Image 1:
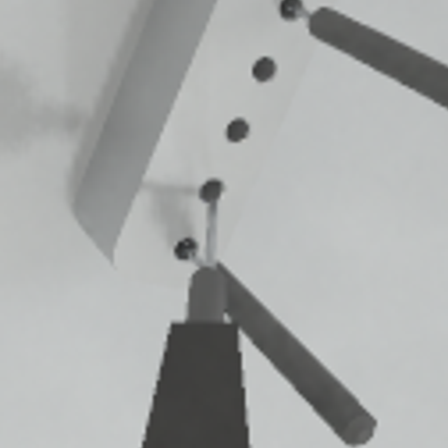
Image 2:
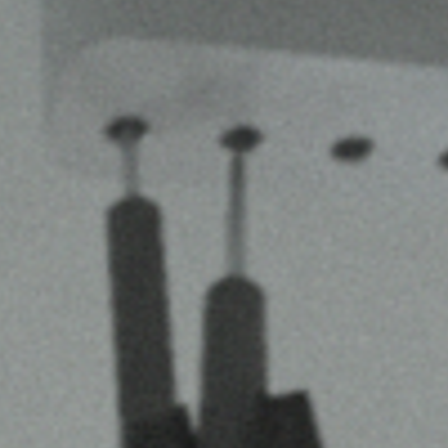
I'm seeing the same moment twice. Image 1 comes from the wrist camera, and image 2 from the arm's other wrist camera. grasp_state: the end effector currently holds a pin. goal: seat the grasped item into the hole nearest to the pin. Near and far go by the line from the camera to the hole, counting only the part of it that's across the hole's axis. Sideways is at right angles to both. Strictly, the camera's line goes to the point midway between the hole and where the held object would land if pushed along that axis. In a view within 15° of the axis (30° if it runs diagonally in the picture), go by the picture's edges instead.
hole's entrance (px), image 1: [212, 191]
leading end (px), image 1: [214, 197]
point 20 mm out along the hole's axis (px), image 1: [259, 233]
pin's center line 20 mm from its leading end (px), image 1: [210, 245]
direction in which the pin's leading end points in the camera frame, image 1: [0.09, -0.52, 0.85]
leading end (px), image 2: [237, 153]
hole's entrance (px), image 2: [242, 141]
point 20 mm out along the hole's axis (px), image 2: [259, 288]
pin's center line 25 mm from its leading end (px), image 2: [236, 259]
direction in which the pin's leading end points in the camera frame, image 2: [0.06, -0.53, 0.85]
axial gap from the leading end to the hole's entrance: 1.7 mm
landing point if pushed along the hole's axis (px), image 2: [236, 141]
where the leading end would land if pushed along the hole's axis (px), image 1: [210, 194]

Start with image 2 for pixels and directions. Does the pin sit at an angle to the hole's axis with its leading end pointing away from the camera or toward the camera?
away

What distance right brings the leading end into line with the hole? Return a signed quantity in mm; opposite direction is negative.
0.7

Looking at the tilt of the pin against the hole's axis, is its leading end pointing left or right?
right
